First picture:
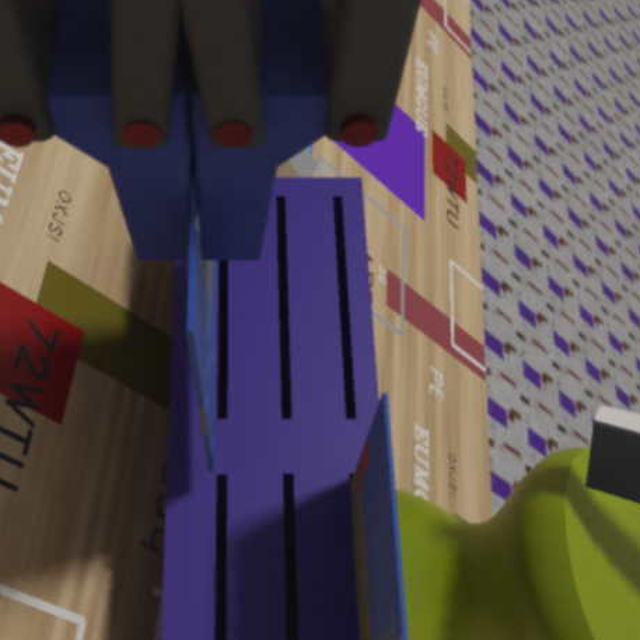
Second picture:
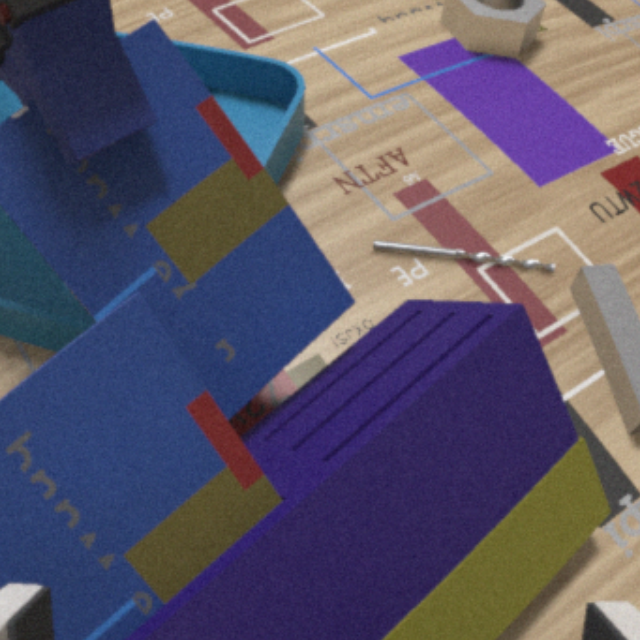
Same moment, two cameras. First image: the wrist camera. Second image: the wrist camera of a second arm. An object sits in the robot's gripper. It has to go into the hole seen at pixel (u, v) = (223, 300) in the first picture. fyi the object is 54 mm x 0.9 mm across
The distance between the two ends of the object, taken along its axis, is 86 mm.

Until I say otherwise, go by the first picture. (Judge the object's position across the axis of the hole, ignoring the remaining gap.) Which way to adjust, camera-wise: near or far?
Far.
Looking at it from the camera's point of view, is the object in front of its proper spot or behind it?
front
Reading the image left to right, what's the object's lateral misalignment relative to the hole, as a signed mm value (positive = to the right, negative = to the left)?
-3 mm
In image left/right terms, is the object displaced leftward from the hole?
Yes
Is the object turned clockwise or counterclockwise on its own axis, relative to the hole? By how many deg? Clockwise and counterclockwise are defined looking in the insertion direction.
Clockwise, 0.2 deg
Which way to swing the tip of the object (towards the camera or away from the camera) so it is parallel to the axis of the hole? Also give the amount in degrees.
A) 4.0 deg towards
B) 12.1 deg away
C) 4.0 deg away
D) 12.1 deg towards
A
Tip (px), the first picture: (213, 340)
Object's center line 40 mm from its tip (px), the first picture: (206, 269)
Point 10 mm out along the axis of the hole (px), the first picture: (222, 281)
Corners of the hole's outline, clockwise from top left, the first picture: (219, 196), (228, 196), (227, 419), (216, 419)
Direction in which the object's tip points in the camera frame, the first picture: [0.00, 0.47, 0.88]
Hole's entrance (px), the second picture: (346, 371)
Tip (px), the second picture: (280, 371)
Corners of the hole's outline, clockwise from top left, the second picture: (263, 439), (417, 310), (422, 311), (267, 440)
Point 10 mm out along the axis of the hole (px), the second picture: (327, 339)
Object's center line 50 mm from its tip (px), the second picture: (156, 205)
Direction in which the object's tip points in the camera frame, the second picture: [0.55, 0.68, 0.48]
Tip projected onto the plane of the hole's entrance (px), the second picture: (302, 404)
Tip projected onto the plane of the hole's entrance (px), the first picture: (214, 359)
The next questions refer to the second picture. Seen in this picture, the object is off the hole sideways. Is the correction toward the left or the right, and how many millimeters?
Toward the right, 14 mm
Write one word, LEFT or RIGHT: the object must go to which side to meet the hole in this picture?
RIGHT
